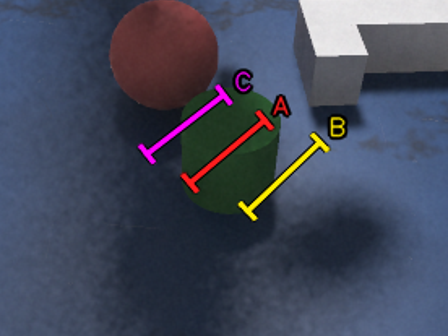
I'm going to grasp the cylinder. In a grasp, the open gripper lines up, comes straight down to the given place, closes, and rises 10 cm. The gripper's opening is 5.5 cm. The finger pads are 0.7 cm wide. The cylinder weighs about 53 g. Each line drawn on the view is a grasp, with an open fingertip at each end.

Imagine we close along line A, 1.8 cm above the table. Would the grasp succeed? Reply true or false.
true
